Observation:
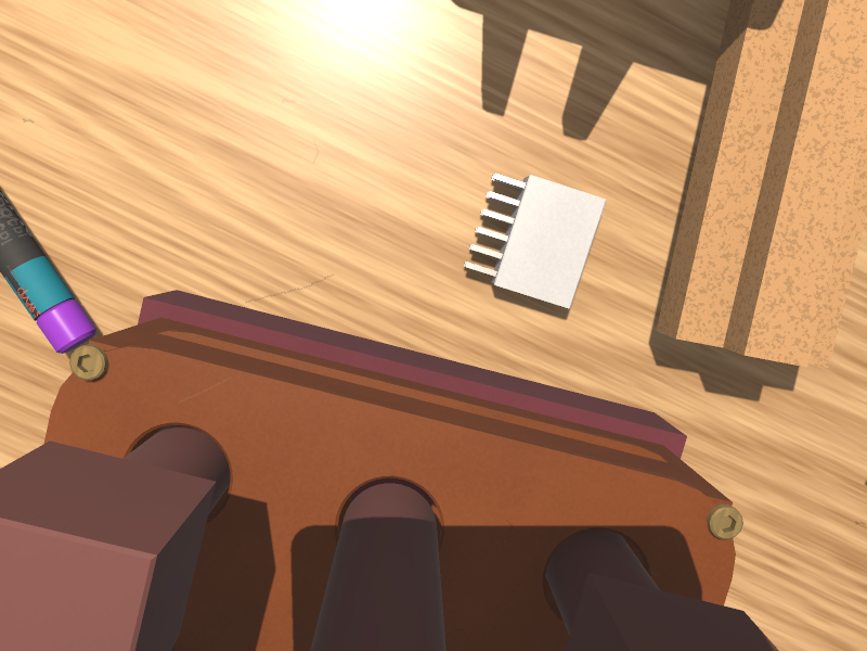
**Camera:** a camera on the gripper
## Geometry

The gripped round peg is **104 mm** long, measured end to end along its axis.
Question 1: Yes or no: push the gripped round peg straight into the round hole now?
Yes. It's lined up and straight, so slide it straight in.

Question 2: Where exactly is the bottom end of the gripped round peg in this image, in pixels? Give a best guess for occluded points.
(389, 528)

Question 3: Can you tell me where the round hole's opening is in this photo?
(389, 529)

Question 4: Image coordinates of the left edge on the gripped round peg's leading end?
(342, 525)

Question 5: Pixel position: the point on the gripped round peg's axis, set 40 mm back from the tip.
(380, 633)

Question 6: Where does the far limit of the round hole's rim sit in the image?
(385, 578)

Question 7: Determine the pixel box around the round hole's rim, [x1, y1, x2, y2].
[338, 479, 440, 578]

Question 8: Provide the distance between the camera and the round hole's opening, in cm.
15.8 cm

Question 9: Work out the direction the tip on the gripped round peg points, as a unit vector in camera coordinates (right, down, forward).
[-0.02, -0.11, 0.99]

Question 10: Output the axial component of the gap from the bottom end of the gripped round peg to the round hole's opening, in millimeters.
1.1 mm

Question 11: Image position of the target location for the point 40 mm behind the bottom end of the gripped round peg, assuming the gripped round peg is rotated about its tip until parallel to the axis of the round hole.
(381, 633)

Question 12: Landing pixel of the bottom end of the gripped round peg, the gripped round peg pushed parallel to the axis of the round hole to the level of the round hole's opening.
(389, 526)
